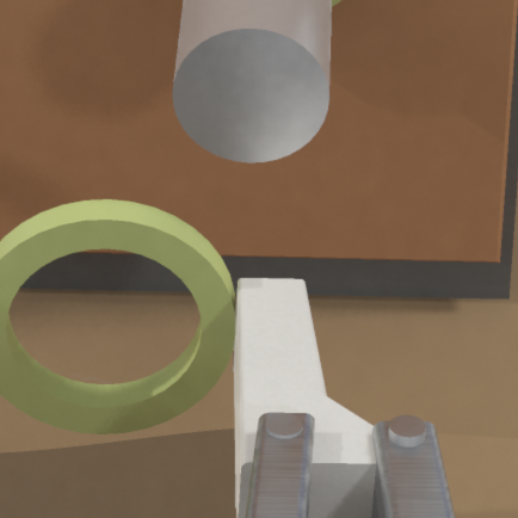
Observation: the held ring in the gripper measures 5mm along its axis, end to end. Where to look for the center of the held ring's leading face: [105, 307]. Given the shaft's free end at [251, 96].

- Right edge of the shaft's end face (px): [328, 104]
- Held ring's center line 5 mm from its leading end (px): [104, 328]
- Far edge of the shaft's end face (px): [243, 162]
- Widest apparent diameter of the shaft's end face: 157 px
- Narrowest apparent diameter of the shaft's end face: 133 px
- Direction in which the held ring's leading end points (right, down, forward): [-0.12, -0.50, 0.86]
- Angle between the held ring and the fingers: 0 degrees
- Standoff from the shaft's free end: 3 mm
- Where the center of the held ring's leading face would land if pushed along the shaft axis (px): [107, 293]
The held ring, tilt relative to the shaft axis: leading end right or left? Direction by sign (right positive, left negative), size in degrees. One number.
-3
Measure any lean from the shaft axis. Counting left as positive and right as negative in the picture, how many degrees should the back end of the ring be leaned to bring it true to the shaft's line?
3°
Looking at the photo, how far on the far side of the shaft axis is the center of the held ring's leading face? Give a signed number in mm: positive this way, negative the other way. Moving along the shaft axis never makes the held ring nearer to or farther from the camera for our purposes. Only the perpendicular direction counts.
33
